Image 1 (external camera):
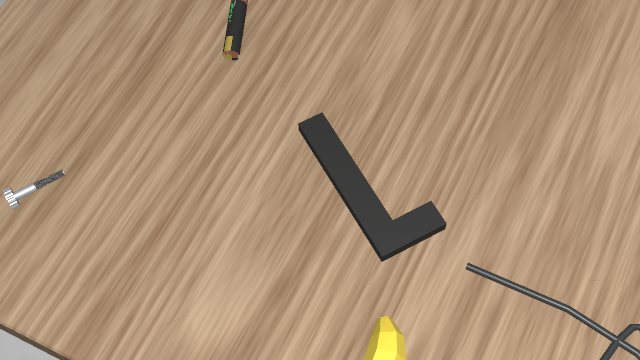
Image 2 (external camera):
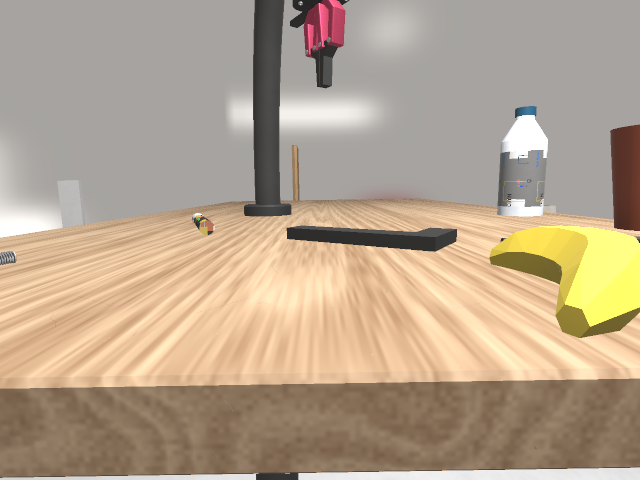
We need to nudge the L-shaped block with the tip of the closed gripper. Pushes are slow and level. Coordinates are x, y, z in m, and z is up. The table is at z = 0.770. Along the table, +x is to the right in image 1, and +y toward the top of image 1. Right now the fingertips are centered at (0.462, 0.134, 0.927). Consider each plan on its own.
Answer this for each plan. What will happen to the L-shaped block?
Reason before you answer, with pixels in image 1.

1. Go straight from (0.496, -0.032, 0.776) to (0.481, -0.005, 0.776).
Center of mass: (364, 192)
Path: (413, 265) to (394, 235)
Looking along the push, its line passes 0.001 m right of the center of mass.
That leaves almost no lever to turn it.
Answer: It slides along with almost no turn.

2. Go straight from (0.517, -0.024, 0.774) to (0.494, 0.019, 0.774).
Center of mass: (364, 192)
Path: (438, 256) to (407, 210)
Looking along the push, its line passes 0.023 m right of the center of mass.
Pushing on the right turns it counterclockwise.
Answer: It slides, and turns counterclockwise by about 10° (seen from above).

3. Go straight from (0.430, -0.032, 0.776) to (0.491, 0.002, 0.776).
Center of mass: (364, 192)
Path: (331, 265) to (404, 228)
Looking along the push, its line passes 0.046 m right of the center of mass.
Pushing on the right turns it counterclockwise.
Answer: It slides, and turns counterclockwise by about 25° (seen from above).

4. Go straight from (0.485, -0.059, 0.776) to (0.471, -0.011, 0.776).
Center of mass: (364, 192)
Path: (401, 297) to (381, 242)
Looking along the push, its line passes 0.001 m left of the center of mass.
That leaves almost no lever to turn it.
Answer: It slides along with almost no turn.

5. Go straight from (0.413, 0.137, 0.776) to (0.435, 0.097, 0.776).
Center of mass: (364, 192)
Path: (312, 93) to (336, 130)
Looking along the push, its line passes 0.009 m left of the center of mass.
The fingertip meets that side 45° from head-on, so it slides along it, and the force ends up near the center of mass.
Answer: It slides along with almost no turn.
